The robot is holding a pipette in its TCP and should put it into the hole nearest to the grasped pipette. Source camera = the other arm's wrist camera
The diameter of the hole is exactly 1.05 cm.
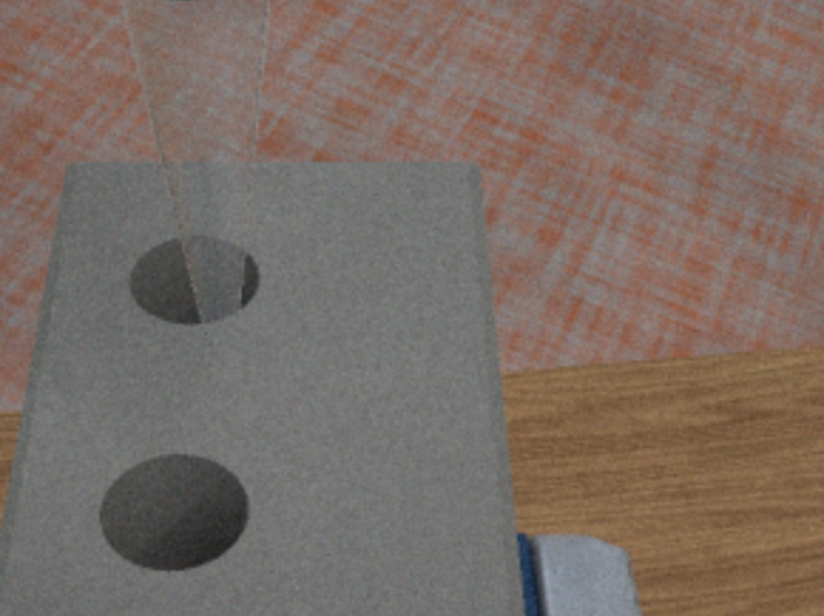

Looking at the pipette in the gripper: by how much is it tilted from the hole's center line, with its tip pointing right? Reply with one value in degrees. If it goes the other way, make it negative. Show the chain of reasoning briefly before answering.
Tip at (222, 351)
20 mm back along its center line: (203, 92)
If it were straight, that would be at (203, 92)
The difference has a component of 0.0 px right
At about 18.59 px/mm, that's 0.0 / 18.59 = 0.0 mm
Its rear end leans asin(0.0 / 20) = 0° that way
Answer: 0

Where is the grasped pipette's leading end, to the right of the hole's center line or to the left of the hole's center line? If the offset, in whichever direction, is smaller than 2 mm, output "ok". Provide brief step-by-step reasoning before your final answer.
Tip at (222, 351), hole at (174, 510)
Gap along the axis ≈ 15.8 mm
Pushed straight in, it lands at (234, 507)
Its miss has a component of 59.5 px right
Scale that way ≈ 14.19 px/mm
Offset = 59.5 / 14.19 = 4.2 mm
Answer: right
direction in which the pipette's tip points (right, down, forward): [0.00, 0.67, 0.74]
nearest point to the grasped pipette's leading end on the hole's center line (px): (155, 355)
